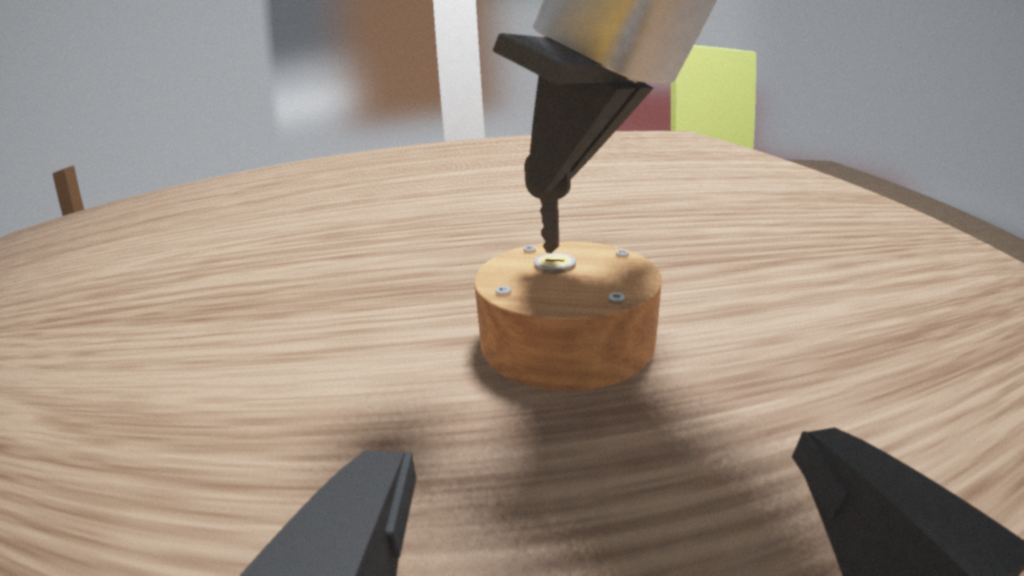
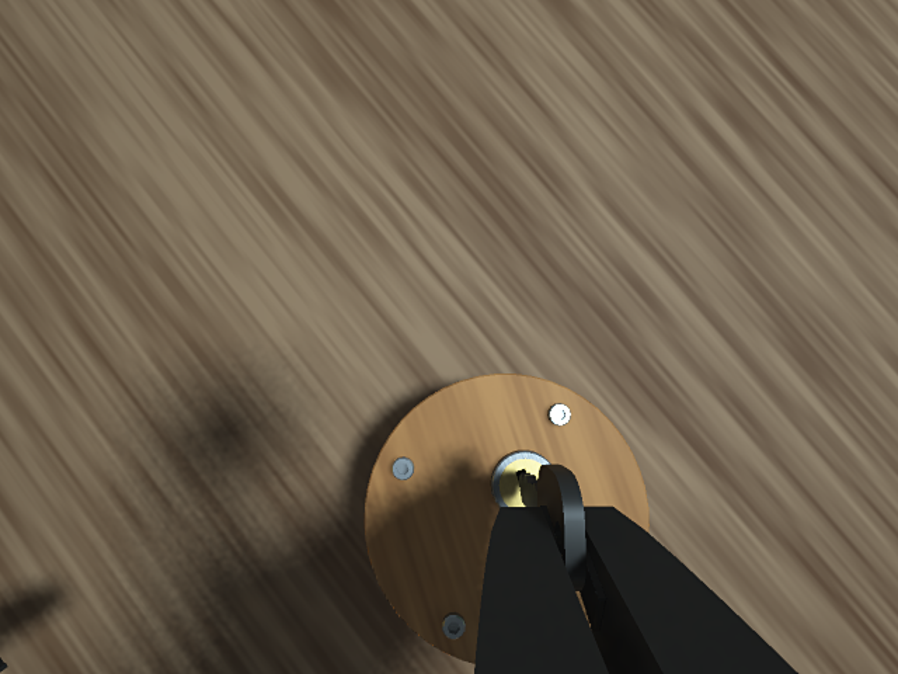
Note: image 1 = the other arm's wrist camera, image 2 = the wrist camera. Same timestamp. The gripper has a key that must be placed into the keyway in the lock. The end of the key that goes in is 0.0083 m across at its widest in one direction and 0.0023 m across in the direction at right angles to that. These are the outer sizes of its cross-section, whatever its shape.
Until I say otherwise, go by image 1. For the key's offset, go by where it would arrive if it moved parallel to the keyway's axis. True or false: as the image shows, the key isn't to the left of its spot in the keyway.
False
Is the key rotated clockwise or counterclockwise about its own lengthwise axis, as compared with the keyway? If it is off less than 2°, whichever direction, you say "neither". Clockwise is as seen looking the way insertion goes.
Clockwise
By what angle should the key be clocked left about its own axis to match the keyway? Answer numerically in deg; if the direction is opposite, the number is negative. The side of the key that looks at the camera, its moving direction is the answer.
-18.4
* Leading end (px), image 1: (549, 252)
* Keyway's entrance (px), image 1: (554, 260)
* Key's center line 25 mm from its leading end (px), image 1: (548, 195)
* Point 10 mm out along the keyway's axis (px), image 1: (554, 238)
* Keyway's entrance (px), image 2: (525, 485)
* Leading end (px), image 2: (523, 482)
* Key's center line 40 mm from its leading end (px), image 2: (568, 534)
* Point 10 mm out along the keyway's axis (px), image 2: (533, 495)
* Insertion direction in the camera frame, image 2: [-0.01, 0.09, 1.00]
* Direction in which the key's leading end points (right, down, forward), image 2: [-0.01, 0.09, 1.00]
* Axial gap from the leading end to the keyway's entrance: 3.6 mm
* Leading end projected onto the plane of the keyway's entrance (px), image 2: (521, 479)
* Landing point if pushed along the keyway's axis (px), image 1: (550, 260)
